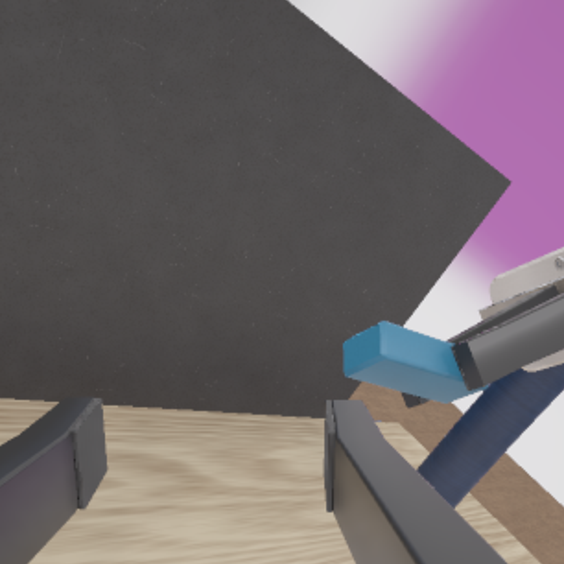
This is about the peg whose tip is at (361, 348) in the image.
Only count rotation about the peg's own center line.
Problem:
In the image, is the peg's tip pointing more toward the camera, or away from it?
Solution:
toward
